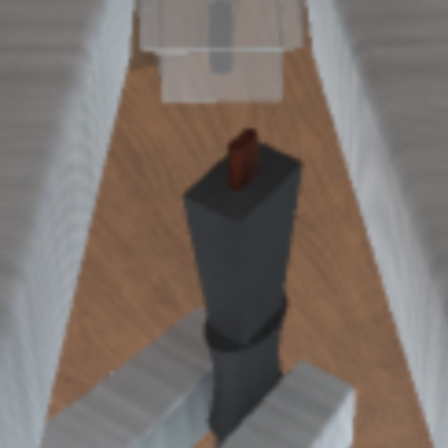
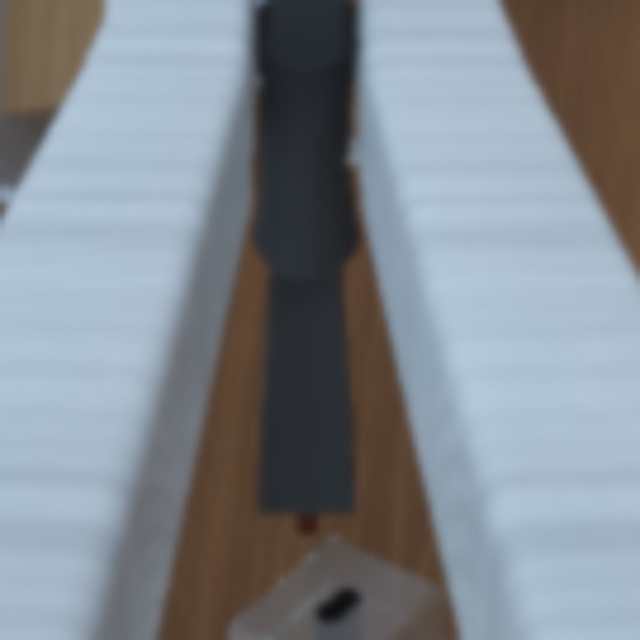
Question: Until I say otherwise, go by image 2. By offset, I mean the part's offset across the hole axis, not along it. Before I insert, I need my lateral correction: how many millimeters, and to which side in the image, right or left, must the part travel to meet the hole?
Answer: 2.1 mm, right
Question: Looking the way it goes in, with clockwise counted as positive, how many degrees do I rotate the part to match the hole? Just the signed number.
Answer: +37
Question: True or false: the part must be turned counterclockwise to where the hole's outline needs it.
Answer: False
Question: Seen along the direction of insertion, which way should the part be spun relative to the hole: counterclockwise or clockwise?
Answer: It should be spun clockwise.
